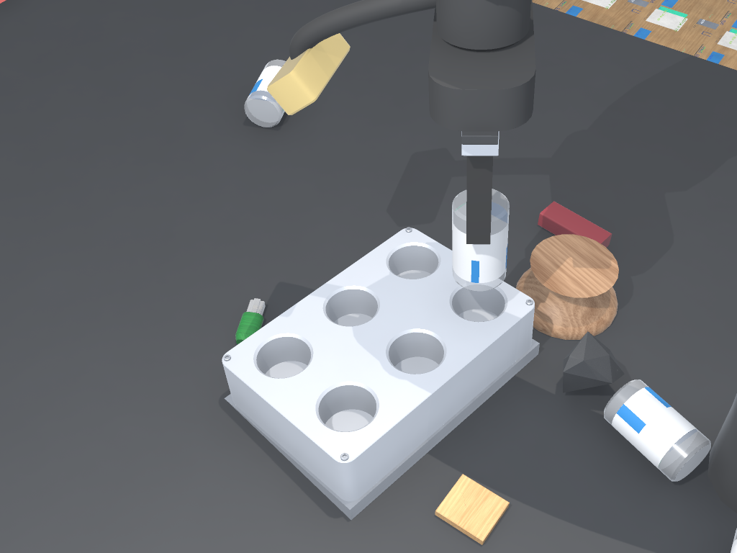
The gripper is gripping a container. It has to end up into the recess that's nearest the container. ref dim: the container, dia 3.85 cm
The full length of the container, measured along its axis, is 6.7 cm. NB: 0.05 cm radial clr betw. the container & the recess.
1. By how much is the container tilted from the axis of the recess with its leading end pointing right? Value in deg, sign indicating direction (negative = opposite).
0
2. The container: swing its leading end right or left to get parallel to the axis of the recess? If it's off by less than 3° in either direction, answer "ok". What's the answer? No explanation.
ok
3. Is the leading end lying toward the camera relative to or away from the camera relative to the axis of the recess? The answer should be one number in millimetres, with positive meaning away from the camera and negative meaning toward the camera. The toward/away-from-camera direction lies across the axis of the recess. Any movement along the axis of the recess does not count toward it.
-0.2
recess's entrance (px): (478, 301)
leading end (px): (479, 274)
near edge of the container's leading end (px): (478, 291)
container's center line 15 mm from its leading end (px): (479, 259)
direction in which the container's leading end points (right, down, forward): [0.07, 0.72, 0.69]
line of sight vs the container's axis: 46°
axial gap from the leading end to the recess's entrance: 27.5 mm
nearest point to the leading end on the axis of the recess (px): (479, 274)
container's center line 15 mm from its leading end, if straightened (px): (479, 259)
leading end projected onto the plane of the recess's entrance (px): (478, 301)
